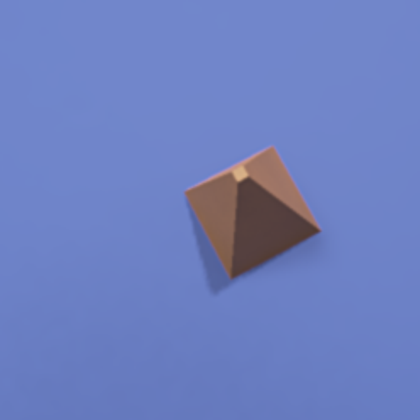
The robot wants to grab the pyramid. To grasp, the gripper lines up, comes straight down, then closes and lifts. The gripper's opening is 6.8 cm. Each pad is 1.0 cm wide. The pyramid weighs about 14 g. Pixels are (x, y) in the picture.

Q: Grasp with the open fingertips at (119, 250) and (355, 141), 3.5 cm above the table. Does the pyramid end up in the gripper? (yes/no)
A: yes
